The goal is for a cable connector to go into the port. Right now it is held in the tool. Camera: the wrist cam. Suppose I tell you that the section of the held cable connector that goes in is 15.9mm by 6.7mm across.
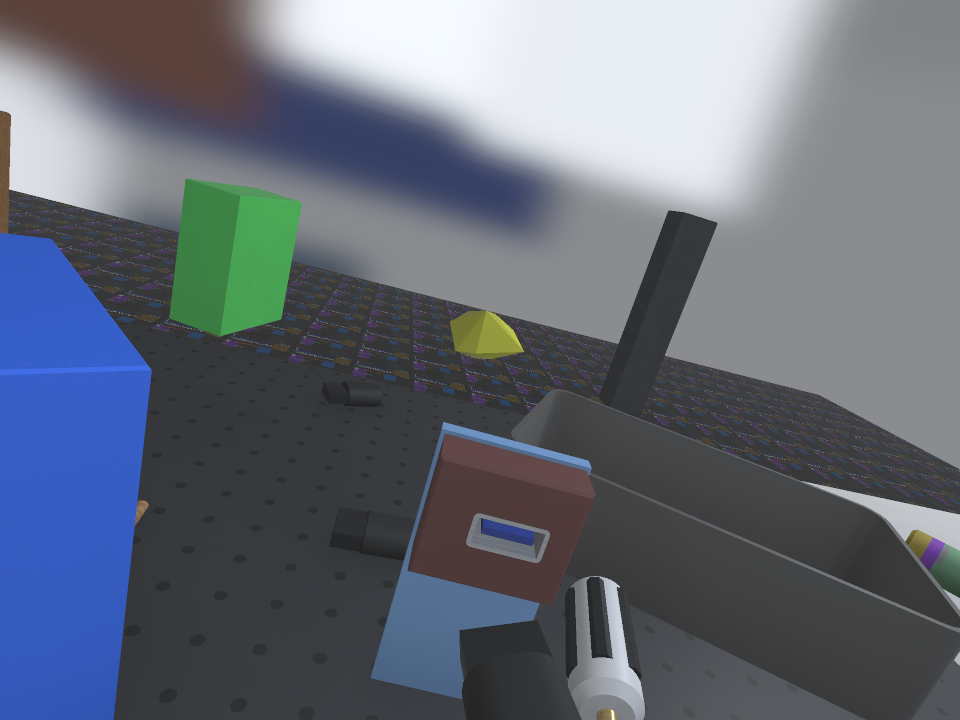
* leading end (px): [498, 638]
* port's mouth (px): [507, 538]
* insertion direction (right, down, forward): [0.01, -0.29, 0.96]
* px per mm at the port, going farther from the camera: 3.6
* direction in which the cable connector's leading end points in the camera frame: [-0.17, -0.20, 0.96]

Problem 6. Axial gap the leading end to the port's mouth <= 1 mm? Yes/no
no
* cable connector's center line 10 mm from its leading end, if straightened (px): [499, 681]
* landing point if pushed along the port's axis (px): [496, 567]

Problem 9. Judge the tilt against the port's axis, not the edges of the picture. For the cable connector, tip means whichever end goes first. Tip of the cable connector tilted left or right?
Left

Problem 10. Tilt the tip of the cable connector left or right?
Right

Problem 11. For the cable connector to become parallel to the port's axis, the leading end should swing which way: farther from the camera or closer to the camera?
closer

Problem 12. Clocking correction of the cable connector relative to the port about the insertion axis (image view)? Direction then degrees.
CW 16 deg

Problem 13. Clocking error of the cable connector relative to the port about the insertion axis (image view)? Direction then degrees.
CCW 16 deg

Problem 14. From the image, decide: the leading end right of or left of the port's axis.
left

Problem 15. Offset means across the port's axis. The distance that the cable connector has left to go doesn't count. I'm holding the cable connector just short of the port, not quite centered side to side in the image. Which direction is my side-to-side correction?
Rightward.

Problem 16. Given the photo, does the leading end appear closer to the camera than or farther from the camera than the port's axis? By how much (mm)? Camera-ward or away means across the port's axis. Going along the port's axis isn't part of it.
8 mm farther

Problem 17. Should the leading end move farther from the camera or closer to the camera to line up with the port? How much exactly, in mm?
8 mm closer

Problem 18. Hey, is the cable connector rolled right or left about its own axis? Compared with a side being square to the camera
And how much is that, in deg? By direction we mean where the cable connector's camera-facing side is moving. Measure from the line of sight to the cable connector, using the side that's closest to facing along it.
14° right
